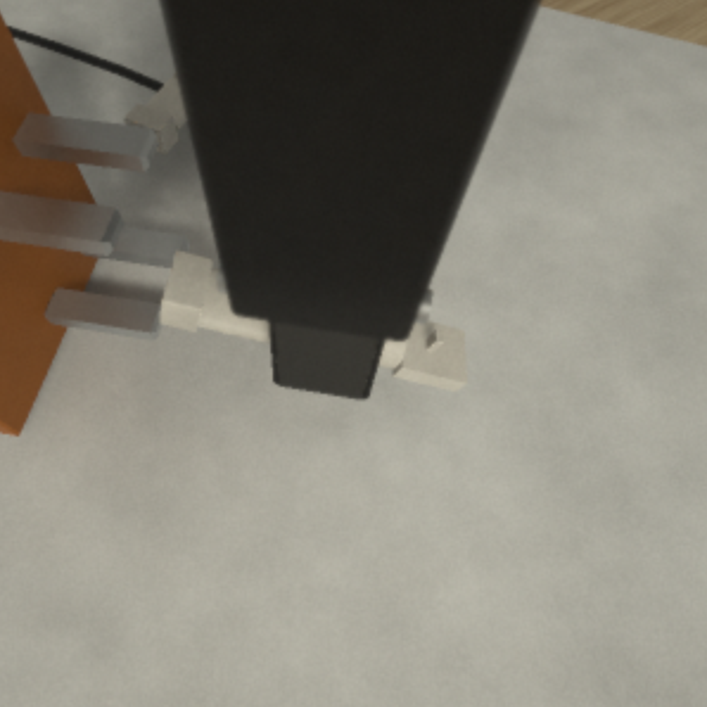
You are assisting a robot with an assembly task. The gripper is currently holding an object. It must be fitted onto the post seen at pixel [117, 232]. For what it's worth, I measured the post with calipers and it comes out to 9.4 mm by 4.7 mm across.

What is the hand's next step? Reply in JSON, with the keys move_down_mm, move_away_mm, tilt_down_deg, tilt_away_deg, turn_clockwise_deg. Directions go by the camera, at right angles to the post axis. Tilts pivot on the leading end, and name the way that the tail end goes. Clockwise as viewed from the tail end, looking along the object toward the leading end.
{"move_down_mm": -10.1, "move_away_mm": -8.3, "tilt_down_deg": -6, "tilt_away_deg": -15, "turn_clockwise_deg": -4}
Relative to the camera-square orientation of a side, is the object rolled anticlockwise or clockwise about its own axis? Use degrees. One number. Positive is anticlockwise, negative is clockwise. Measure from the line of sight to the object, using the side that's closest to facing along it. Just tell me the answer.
-34.1
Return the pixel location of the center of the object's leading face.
(168, 286)
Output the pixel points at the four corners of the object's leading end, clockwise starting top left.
(176, 248), (174, 274), (159, 324), (161, 301)
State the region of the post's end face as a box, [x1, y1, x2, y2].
[109, 216, 124, 249]
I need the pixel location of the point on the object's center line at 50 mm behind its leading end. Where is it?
(370, 338)
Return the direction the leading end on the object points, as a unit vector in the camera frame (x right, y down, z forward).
[-0.96, -0.23, -0.18]
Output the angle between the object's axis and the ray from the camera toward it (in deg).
85.1°
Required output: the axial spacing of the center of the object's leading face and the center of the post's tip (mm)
9.3 mm
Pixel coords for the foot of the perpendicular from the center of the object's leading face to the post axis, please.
(159, 238)
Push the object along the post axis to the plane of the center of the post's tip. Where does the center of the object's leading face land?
(129, 280)
